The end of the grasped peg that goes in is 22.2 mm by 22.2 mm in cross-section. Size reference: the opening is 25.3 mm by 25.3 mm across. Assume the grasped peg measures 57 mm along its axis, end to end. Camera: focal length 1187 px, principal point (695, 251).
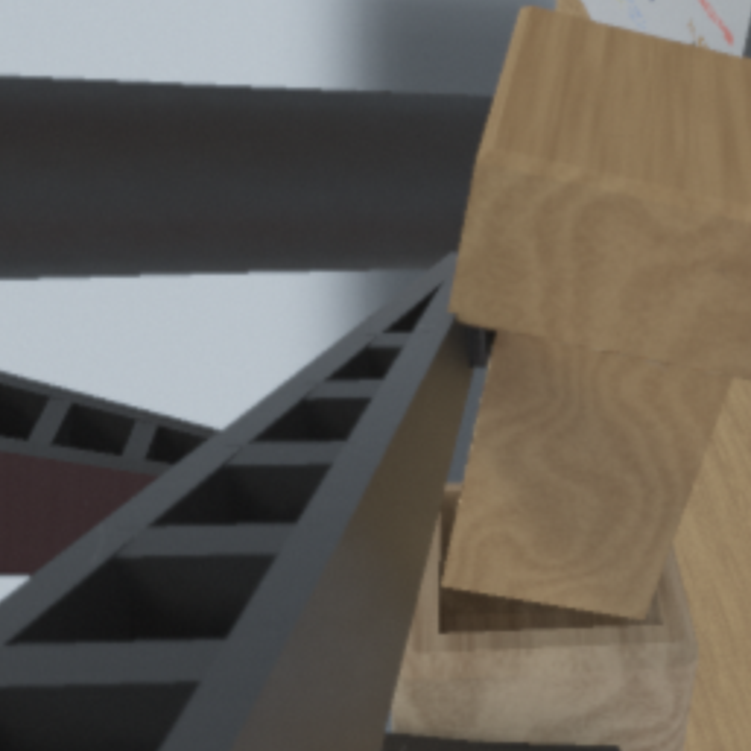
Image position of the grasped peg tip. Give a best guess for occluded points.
(551, 532)

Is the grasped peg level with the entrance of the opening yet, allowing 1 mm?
no

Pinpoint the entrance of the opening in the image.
(545, 554)

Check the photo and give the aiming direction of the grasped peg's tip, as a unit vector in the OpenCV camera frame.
[-0.26, 0.81, 0.53]

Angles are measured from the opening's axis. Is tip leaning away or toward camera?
away

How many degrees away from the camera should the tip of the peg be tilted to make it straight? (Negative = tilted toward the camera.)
-8°

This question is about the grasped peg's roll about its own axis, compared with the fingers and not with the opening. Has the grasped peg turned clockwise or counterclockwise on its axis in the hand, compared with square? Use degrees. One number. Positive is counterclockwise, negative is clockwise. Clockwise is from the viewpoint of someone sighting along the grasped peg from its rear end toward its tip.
-2

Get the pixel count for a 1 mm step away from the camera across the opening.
5.5

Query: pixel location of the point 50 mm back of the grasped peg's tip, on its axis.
(655, 169)

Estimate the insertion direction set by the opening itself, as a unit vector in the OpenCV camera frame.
[-0.12, 0.90, 0.43]

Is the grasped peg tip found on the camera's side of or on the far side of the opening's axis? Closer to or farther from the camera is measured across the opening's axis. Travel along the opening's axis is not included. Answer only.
camera's side

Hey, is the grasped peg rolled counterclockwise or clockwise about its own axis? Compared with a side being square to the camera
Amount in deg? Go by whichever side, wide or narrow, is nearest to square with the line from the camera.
counterclockwise, 7°

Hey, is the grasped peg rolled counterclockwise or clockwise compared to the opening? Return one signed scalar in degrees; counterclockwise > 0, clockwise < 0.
-8

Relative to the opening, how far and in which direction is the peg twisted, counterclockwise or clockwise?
It's twisted 8° clockwise.

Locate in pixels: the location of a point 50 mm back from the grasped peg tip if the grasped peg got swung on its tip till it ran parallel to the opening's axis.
(585, 126)

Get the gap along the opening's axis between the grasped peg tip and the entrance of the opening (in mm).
7 mm

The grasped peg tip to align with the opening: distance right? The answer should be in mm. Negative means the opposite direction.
-1

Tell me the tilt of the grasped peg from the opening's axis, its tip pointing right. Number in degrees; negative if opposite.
-8

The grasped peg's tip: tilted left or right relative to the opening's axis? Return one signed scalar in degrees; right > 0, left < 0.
-8

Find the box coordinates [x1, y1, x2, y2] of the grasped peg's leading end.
[450, 455, 638, 616]

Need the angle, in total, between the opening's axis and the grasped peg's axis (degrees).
11°
